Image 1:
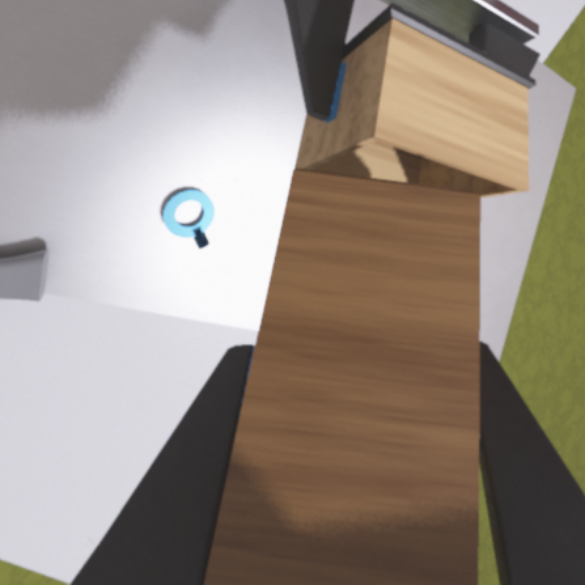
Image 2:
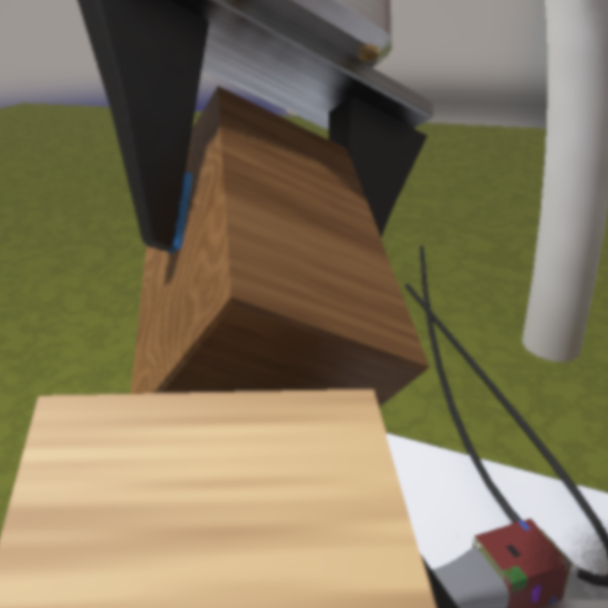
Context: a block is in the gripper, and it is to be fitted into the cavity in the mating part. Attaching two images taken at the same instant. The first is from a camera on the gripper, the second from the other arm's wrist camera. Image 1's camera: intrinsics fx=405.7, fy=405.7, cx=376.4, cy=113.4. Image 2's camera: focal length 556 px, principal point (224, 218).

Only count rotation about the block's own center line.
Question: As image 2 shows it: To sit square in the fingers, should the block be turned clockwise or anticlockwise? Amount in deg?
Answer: Clockwise, 2°
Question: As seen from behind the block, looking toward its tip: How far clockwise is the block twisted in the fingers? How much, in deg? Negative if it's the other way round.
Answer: +2
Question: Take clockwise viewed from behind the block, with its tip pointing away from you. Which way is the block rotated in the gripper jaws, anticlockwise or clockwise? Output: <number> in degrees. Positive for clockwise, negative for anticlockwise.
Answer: +2
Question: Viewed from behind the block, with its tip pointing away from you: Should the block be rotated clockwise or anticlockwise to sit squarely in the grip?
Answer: Anticlockwise
